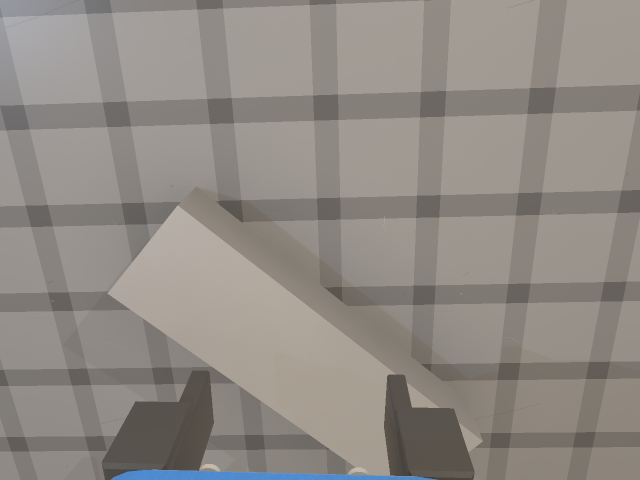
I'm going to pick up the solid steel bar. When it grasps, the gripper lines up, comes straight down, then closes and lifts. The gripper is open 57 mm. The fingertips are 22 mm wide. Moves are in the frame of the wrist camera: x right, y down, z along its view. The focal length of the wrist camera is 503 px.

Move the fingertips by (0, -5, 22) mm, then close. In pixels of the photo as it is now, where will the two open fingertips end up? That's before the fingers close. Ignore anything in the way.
(223, 367) and (376, 370)

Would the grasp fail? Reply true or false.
true

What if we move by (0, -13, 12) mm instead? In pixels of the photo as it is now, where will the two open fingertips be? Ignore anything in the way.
(219, 351) and (380, 354)

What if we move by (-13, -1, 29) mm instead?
(193, 371) and (340, 374)

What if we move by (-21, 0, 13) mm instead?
(161, 386) and (322, 390)
